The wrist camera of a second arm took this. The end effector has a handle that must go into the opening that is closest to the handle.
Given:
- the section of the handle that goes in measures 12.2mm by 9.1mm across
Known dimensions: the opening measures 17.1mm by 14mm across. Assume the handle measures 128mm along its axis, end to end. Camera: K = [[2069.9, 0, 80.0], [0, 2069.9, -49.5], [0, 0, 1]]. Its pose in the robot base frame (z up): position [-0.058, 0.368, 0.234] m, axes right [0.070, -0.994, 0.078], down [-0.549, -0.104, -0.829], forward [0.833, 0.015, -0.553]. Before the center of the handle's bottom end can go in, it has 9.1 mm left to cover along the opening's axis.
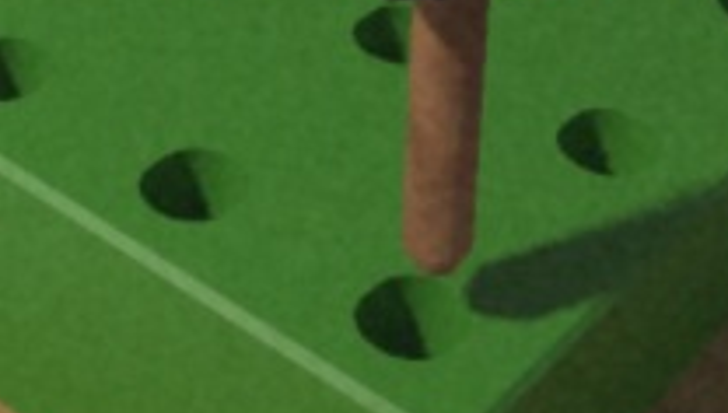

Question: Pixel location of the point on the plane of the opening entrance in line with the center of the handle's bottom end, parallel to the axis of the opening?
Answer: [424, 310]
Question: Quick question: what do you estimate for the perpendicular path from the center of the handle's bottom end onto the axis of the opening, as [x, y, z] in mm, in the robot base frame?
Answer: [-1.4, 1.7, 0.0]
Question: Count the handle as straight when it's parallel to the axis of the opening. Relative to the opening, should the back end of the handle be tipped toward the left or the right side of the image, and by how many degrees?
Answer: Toward the right side, 8 degrees
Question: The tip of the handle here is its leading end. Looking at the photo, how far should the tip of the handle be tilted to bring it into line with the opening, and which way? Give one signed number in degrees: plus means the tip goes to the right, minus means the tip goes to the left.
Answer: -8°
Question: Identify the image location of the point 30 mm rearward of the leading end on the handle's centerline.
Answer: [447, 62]
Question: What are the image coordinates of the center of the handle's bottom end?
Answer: [436, 260]
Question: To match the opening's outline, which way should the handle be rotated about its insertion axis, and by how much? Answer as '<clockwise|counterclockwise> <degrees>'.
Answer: clockwise 31
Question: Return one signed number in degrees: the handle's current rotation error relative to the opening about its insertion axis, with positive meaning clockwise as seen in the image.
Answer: -31
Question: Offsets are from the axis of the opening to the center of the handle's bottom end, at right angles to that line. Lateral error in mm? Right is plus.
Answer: 1.3 mm
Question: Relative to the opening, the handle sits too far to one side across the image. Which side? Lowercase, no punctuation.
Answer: right
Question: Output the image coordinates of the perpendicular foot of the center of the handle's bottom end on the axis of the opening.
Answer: [424, 265]
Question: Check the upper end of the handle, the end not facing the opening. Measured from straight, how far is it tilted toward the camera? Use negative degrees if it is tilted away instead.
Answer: -4°
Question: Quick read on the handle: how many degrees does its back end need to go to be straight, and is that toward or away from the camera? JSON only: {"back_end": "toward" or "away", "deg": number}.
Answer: {"back_end": "toward", "deg": 4}
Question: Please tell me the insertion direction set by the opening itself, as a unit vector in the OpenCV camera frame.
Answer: [-0.08, 0.83, 0.55]
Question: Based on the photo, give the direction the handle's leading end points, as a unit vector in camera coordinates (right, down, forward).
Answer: [0.03, 0.89, 0.46]
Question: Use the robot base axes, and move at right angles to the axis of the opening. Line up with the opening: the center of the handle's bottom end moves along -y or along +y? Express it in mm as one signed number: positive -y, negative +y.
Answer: -1.7
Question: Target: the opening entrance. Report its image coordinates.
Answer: [412, 316]
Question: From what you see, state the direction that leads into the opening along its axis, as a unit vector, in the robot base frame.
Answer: [0.00, 0.00, -1.00]
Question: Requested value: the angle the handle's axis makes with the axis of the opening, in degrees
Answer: 9°
